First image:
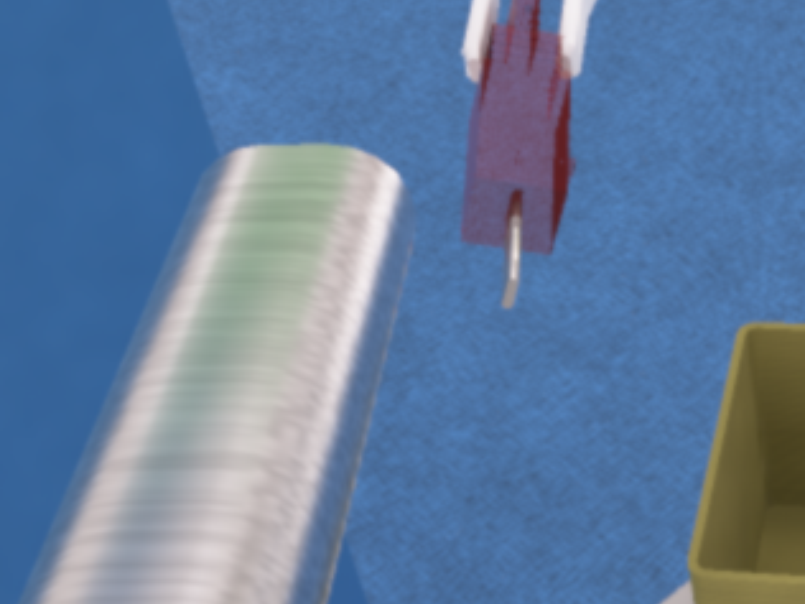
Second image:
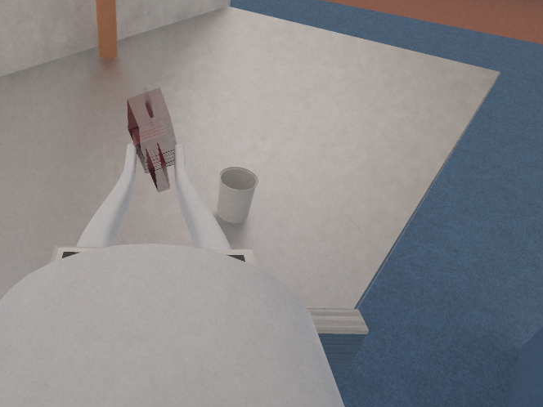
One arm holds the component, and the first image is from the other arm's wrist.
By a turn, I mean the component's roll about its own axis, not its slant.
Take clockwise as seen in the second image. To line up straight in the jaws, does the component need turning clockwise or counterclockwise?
clockwise
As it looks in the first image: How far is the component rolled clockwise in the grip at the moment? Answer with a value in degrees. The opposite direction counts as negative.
+20
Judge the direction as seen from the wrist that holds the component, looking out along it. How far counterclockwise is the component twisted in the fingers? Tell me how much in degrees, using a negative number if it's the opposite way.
+20
